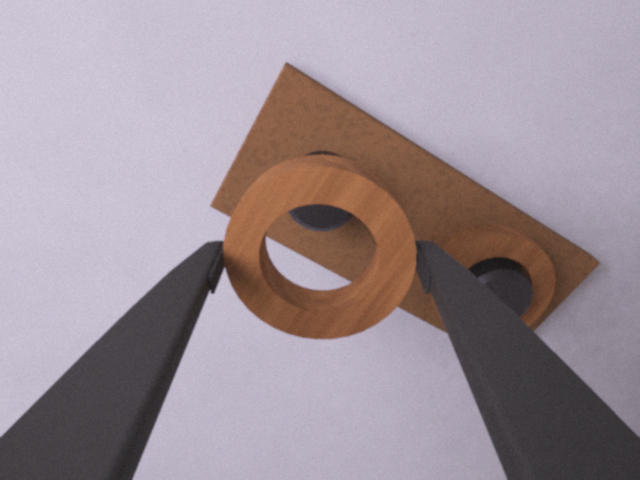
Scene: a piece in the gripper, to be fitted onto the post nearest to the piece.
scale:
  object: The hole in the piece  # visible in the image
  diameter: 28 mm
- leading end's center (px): [321, 242]
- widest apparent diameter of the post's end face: 62 px
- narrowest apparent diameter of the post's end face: 59 px
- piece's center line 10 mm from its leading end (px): [318, 260]
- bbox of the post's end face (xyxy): [290, 169, 352, 228]
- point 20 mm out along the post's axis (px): [320, 223]
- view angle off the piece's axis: 25°
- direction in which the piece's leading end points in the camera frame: [0.05, -0.43, 0.90]
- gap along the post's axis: 35 mm
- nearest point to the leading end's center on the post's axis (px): [319, 246]
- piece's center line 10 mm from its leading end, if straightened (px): [320, 260]
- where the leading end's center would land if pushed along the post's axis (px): [322, 196]
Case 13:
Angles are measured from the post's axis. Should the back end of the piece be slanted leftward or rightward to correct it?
It should be slanted rightward.
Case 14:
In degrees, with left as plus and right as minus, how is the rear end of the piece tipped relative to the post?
+2°
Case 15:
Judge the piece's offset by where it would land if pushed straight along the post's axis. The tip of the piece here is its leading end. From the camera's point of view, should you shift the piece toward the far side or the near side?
The far side
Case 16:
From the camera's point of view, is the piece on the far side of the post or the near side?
The near side
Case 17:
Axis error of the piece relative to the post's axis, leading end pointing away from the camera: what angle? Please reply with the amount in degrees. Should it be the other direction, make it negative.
0
